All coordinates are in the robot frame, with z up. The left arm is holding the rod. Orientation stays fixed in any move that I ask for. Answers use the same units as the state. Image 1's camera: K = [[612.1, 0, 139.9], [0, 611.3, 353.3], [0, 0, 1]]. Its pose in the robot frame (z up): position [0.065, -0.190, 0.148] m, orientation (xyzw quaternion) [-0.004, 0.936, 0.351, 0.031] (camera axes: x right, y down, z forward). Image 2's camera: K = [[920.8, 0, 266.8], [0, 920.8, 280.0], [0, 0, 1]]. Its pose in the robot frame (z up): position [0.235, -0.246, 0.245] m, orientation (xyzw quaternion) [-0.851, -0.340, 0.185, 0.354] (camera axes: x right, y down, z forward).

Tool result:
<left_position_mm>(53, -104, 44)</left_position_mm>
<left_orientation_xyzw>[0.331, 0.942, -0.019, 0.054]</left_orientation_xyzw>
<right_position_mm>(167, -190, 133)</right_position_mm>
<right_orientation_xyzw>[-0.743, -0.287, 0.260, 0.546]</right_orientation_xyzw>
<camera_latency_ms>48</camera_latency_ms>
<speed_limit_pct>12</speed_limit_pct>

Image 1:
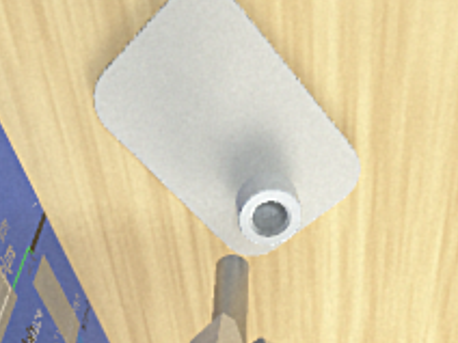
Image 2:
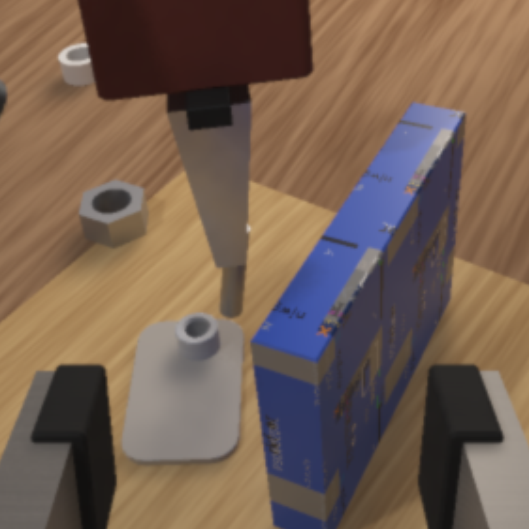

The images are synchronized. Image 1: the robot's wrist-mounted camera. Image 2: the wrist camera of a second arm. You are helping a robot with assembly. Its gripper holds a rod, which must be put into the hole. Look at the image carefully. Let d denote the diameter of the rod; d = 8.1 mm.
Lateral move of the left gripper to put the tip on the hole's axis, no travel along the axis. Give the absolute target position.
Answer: (44, -114, 44)
